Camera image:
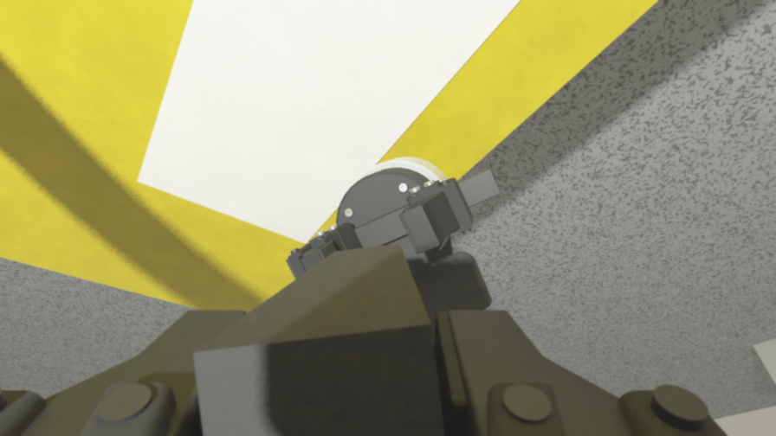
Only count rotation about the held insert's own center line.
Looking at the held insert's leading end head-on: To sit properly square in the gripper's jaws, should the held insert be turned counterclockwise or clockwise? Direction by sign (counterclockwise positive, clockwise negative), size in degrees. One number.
6.9
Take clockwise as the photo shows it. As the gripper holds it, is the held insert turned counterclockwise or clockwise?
Counterclockwise
